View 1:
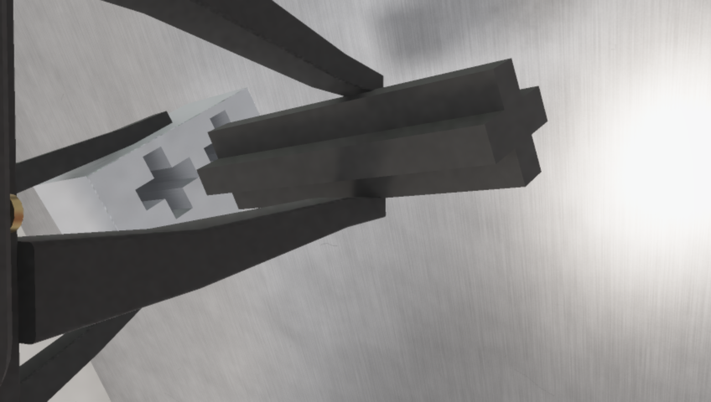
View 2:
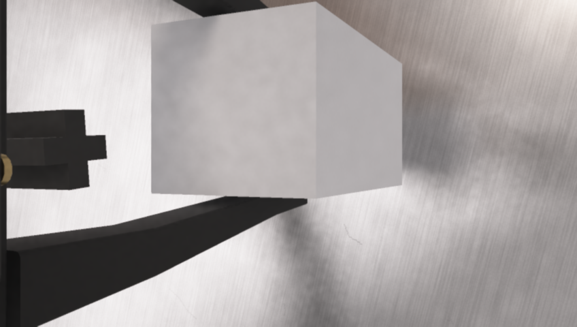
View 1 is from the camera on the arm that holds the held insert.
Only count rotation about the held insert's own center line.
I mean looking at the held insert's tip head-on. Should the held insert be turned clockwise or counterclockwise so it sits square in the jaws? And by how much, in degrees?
Counterclockwise, 24°

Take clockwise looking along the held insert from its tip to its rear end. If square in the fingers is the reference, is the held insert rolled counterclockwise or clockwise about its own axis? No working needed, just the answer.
Clockwise

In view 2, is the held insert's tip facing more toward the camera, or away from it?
Toward

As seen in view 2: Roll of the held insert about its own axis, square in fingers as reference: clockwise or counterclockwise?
Clockwise
